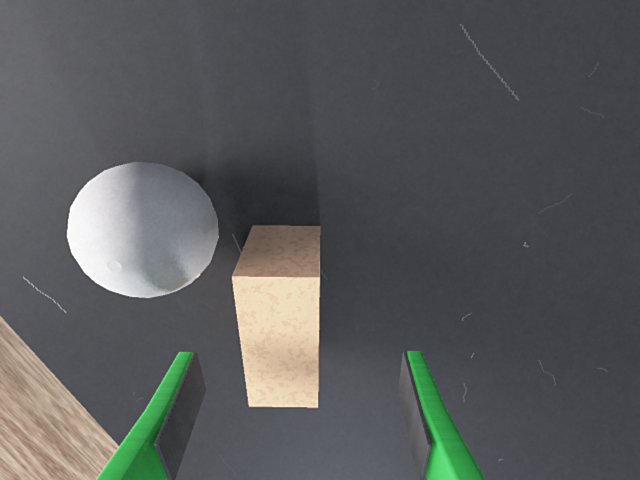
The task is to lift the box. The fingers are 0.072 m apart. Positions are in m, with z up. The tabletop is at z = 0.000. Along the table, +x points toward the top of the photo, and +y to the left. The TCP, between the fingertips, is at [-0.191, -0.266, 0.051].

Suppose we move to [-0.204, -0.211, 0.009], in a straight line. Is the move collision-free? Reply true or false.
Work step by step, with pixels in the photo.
Path of the gripper's tip: [300, 371] to [193, 319]
Height above the table: 0.051 m to 0.009 m
After 0.039 m, a finger hits the box at [317, 343].
Answer: false
